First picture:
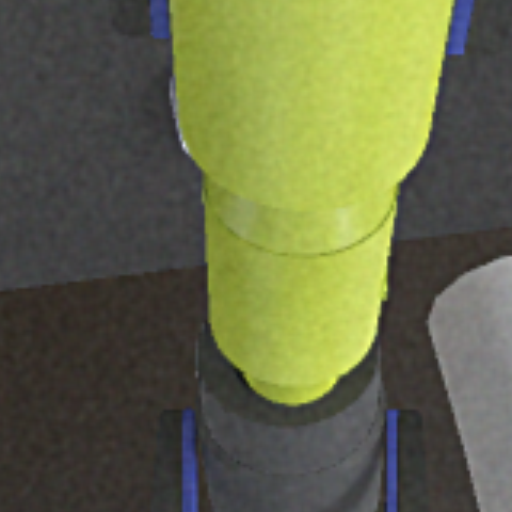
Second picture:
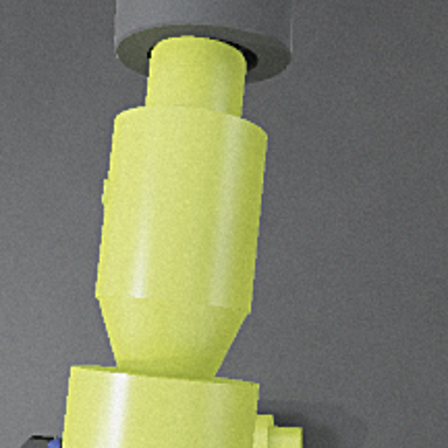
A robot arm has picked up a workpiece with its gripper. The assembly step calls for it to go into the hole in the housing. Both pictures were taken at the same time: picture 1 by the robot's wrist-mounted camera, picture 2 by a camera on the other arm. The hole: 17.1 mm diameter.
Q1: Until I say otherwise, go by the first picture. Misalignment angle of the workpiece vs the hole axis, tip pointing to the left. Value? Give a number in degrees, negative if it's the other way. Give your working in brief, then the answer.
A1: Tip at [291, 364]
50 mm back along its center line: [304, 112]
If it were straight, that would be at [278, 102]
The difference has a component of 25.2 px to the right
At about 8.84 px/mm, that's 25.2 / 8.84 = 2.9 mm
Its rear end leans asin(2.9 / 50) = 3° that way, so its tip points to the left
=> 3

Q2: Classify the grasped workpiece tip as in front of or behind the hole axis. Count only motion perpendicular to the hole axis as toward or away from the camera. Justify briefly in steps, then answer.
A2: The first picture: tip at [291, 364], hole at [287, 351]
The second picture: tip at [199, 56], hole at [202, 59]
Let g be the gap along the axis, d the offset away from the first picture's camera, and s the offset to the right in the first picture
s ≈ 0.4 mm
In the first picture it looks -2.0 mm out along the axis: 0.6 g + 0.8 d = -2.0
In the second picture it looks -0.4 mm out along the axis: 0.94 g + 0.34 d + 0.02 s = -0.4
Solving: g = 0.6 mm, d = -3.0 mm
=> In front

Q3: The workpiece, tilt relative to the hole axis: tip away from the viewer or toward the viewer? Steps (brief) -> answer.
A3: If it were straight, the workpiece would be seen about 36° from end-on
It's seen about 34° from end-on
Its rear end leans 36 - 34 = 2° toward the viewer, so its tip points away from the viewer
=> Away
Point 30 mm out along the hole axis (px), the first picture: [280, 211]
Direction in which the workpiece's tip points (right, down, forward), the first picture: [-0.03, 0.43, 0.90]
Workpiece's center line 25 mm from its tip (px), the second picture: [182, 213]
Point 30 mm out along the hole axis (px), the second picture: [194, 245]
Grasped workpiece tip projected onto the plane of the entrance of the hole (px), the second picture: [199, 52]
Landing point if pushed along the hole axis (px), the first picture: [291, 367]
